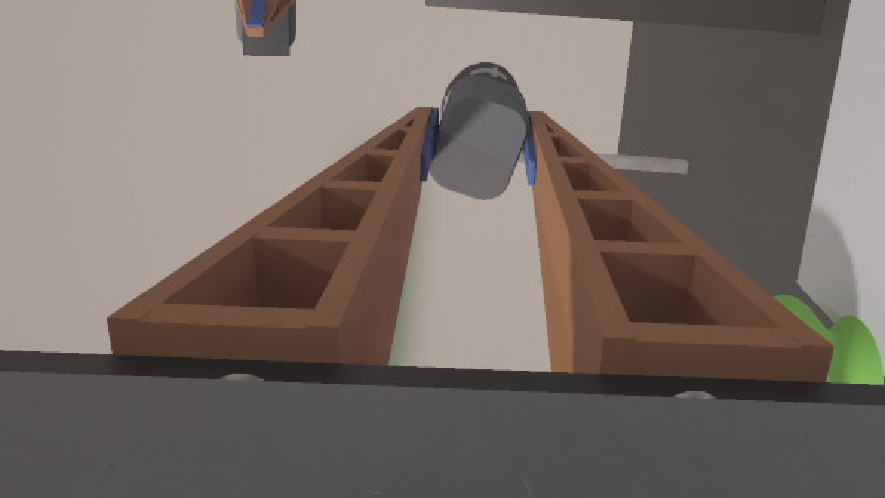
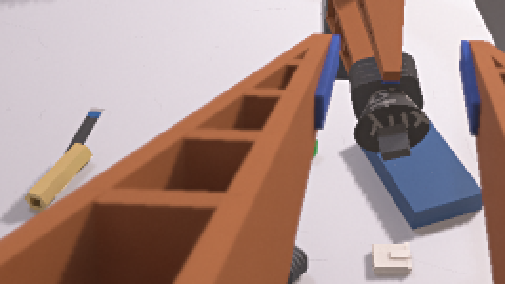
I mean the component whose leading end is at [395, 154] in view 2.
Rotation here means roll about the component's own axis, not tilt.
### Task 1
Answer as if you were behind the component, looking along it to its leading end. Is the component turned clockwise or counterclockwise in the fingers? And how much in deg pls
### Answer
Clockwise, 17 degrees
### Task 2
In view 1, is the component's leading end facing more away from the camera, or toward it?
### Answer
Away
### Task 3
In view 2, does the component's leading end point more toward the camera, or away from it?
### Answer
Toward
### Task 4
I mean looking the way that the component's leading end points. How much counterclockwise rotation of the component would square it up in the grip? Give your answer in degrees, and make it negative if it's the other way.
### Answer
+17
